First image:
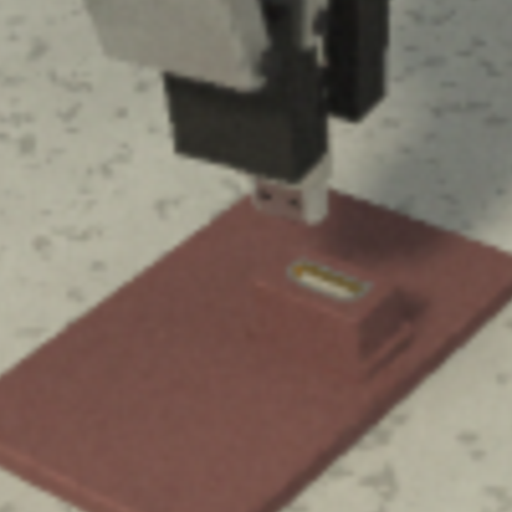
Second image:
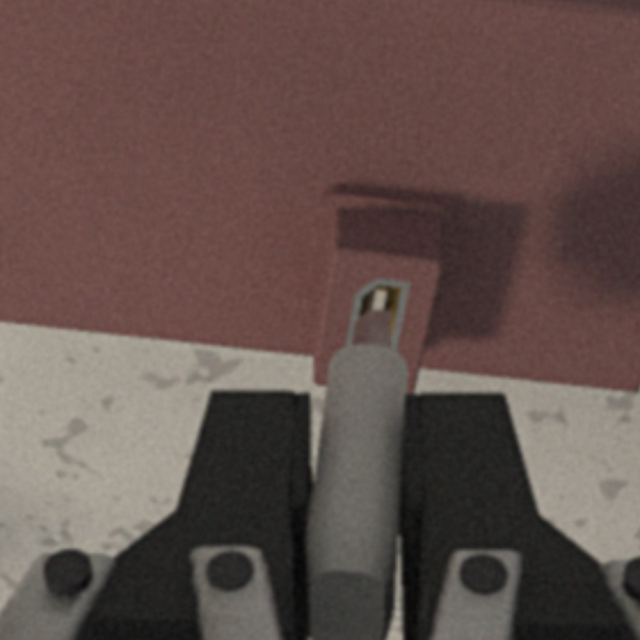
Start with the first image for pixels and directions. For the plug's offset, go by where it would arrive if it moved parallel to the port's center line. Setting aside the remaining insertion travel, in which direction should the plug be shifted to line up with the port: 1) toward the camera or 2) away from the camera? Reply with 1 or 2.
1
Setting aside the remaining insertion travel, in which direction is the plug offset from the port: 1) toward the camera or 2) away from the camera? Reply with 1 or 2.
2
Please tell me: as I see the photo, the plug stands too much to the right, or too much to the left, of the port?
Too much to the left
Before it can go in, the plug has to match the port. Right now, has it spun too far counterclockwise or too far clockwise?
counterclockwise
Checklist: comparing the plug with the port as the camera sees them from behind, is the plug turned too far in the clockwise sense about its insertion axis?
No
